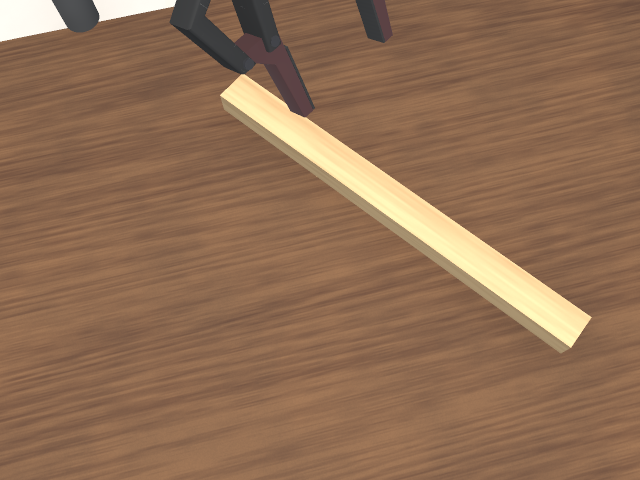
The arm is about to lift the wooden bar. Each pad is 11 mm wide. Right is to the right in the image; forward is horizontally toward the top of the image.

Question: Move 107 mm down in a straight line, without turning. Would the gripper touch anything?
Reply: Yes
